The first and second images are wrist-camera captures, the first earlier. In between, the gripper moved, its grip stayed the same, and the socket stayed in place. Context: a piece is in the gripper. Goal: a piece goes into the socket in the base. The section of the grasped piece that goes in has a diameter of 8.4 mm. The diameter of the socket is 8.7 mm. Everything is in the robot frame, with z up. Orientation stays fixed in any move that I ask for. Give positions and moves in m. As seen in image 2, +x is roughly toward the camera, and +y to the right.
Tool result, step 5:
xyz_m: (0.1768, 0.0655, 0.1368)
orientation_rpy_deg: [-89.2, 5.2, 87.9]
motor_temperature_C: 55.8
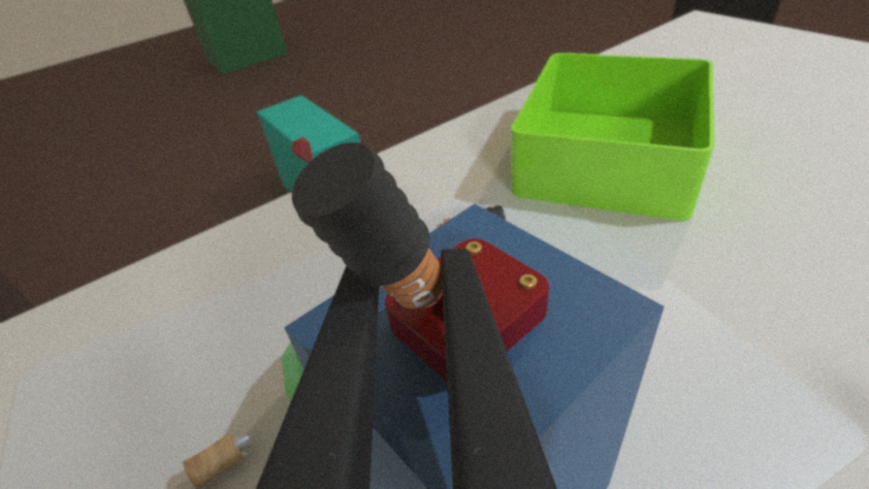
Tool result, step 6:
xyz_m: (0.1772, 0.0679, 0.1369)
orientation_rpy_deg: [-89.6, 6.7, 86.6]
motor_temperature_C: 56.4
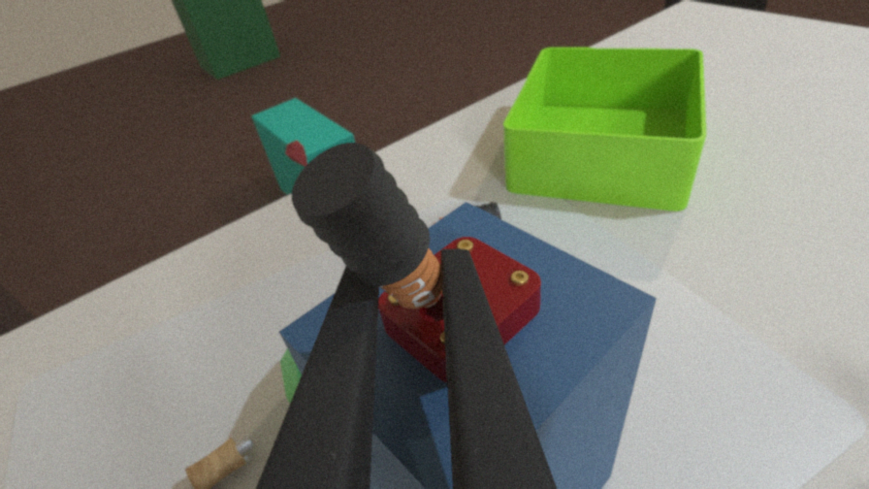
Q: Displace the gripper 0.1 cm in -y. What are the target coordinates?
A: (0.1772, 0.0669, 0.1369)
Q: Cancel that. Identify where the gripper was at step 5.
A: (0.1768, 0.0655, 0.1368)
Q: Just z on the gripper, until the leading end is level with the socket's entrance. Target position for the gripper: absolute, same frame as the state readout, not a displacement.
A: (0.1772, 0.0679, 0.1315)
